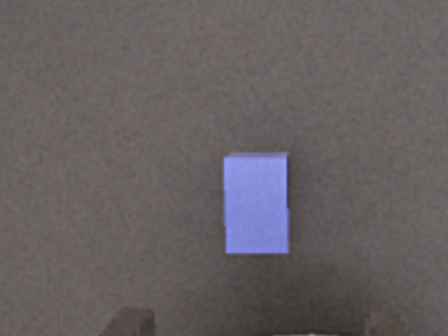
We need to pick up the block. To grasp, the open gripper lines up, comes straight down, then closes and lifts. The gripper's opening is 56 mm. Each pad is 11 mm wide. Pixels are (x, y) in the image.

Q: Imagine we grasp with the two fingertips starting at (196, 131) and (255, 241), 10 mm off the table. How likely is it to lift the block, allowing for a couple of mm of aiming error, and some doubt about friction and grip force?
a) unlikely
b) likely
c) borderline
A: a
